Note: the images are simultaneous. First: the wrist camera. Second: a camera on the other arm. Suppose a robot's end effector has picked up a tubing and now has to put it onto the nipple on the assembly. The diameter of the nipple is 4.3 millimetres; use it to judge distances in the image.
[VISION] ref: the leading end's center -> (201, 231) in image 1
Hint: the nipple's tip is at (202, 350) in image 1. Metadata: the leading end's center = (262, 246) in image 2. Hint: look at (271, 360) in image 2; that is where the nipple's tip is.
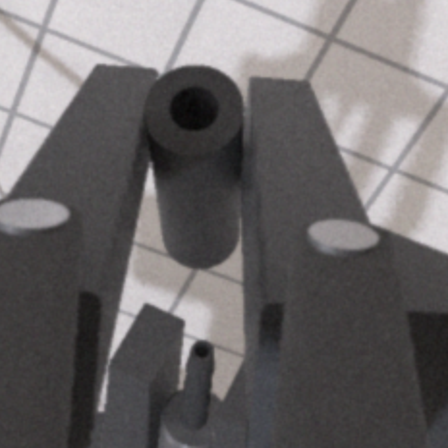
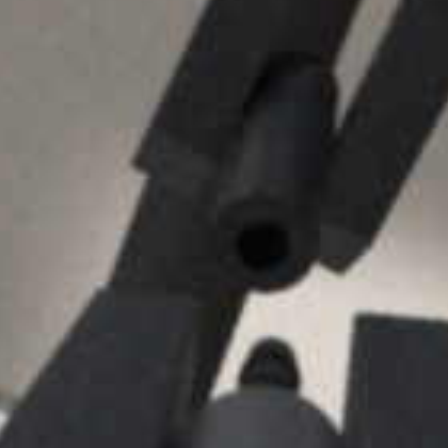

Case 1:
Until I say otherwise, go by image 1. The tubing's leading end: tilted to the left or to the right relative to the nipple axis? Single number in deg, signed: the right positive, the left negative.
3
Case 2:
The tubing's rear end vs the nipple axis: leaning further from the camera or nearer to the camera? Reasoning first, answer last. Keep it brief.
Leading end at (201, 231)
30 mm back along its center line: (195, 128)
If it were straight, that would be at (218, 68)
The difference has a component of 55.8 px nearer to the camera
At about 7.83 px/mm, that's 55.8 / 7.83 = 7.1 mm
Its rear end leans asin(7.1 / 30) = 14° that way, so its leading end points further from the camera
Answer: Nearer
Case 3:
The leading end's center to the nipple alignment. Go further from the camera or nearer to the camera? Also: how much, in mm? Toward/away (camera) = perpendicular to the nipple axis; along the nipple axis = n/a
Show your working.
Image 1: leading end at (201, 231), nipple at (202, 350)
Image 2: leading end at (262, 246), nipple at (271, 360)
Let g be the gap along the axis, d the offset away from image 1's camera, and s the offset to the right in image 1
s ≈ -1.9 mm
In image 1 it looks 13.4 mm out along the axis: 0.45 g + 0.89 d + 0.01 s = 13.4
In image 2 it looks 9.4 mm out along the axis: 0.29 g - 0.89 d - 0.34 s = 9.4
Solving: g = 30.0 mm, d = -0.1 mm
Answer: 0.1 mm further
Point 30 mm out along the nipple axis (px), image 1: (216, 231)
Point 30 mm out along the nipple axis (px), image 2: (282, 256)
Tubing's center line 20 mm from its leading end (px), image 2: (282, 150)
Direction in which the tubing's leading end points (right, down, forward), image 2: [-0.01, 0.41, -0.91]
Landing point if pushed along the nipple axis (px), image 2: (247, 347)
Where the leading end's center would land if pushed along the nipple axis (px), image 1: (188, 350)
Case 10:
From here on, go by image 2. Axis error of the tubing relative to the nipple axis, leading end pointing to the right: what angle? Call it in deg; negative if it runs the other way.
-2
